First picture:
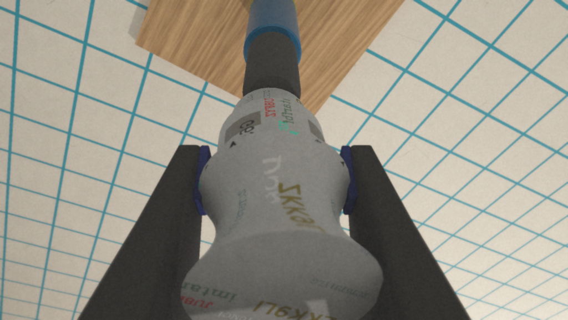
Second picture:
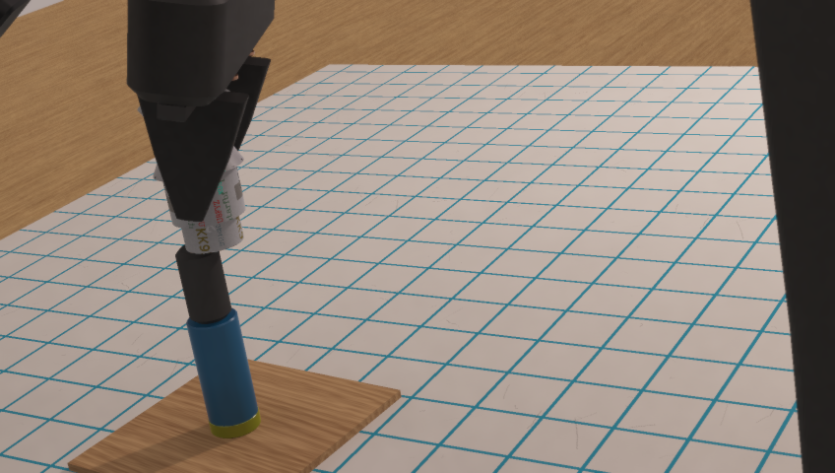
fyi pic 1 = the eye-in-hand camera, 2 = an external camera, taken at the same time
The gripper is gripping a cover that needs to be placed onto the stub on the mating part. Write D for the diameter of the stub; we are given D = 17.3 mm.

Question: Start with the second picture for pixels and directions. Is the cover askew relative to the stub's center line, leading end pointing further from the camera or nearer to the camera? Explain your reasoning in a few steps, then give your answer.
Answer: Leading end at (215, 243)
10 mm back along its center line: (210, 219)
If it were straight, that would be at (210, 219)
The difference has a component of 0.5 px further from the camera
At about 0.84 px/mm, that's 0.5 / 0.84 = 0.6 mm
Its rear end leans asin(0.6 / 10) = 3° that way, so its leading end points nearer to the camera
Final answer: nearer
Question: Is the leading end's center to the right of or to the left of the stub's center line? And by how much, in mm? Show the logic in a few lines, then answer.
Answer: Leading end at (215, 243), stub at (195, 246)
Gap along the axis ≈ 0.8 mm
Pushed straight on, it lands at (215, 245)
Its miss has a component of 19.8 px to the right
Scale that way ≈ 2.56 px/mm
Offset = 19.8 / 2.56 = 7.7 mm
Final answer: right, 7.7 mm
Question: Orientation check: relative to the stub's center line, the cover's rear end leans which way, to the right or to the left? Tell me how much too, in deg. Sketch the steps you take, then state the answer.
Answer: Leading end at (215, 243)
10 mm back along its center line: (210, 219)
If it were straight, that would be at (210, 219)
The difference has a component of 0.0 px to the right
At about 2.58 px/mm, that's 0.0 / 2.58 = 0.0 mm
Its rear end leans asin(0.0 / 10) = 0° that way
Final answer: 0 deg
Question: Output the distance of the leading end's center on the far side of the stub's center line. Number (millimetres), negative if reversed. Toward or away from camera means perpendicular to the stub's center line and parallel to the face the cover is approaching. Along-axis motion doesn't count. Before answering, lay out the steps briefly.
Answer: The second picture: leading end at (215, 243), stub at (195, 246)
The first picture: leading end at (269, 121), stub at (271, 96)
Let g be the gap along the axis, d the offset away from the second picture's camera, and s the offset to the right in the second picture
s ≈ 7.7 mm
In the second picture it looks -0.3 mm out along the axis: 0.94 g + 0.35 d = -0.3
In the first picture it looks -0.5 mm across the axis (right is positive): 0.95 d + 0.3 s = -0.5
Solving: g = 0.8 mm, d = -3.0 mm
Final answer: -3.0
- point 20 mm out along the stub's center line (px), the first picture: (271, 136)
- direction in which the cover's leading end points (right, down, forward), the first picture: [-0.08, -0.62, 0.78]
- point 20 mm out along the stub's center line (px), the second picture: (185, 199)
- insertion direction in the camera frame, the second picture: [0.14, 0.92, 0.37]
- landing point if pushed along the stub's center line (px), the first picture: (269, 120)
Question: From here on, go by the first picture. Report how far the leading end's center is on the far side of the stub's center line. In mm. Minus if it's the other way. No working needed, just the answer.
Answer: 8.3
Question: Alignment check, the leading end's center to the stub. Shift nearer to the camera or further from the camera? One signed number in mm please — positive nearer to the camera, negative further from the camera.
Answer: 8.3
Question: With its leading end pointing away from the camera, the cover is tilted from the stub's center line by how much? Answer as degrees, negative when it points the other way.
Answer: 1
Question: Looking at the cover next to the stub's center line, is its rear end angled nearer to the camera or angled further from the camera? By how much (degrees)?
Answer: nearer, 1 deg
